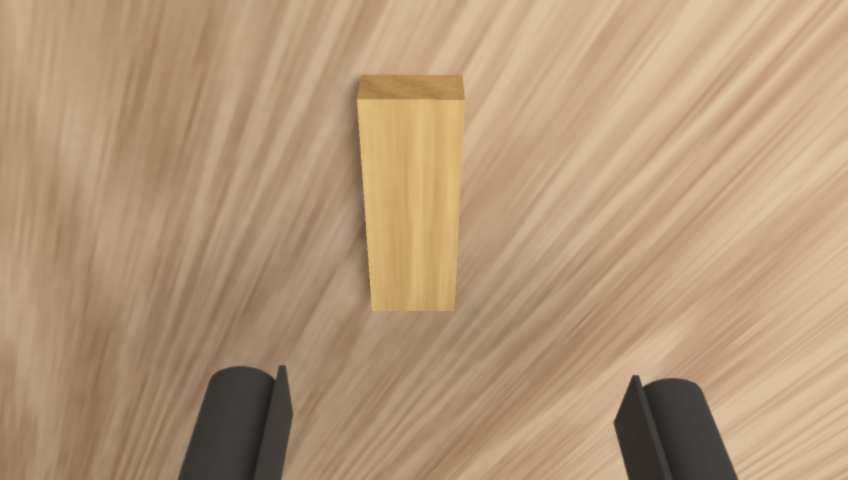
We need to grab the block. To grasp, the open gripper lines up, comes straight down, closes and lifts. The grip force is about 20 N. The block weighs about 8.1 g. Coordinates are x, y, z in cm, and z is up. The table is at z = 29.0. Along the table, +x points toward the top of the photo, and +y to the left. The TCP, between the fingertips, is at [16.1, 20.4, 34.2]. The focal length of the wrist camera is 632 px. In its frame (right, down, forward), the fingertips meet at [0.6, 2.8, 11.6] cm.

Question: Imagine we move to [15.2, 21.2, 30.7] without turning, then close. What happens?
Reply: The fingers miss it, and close on air.
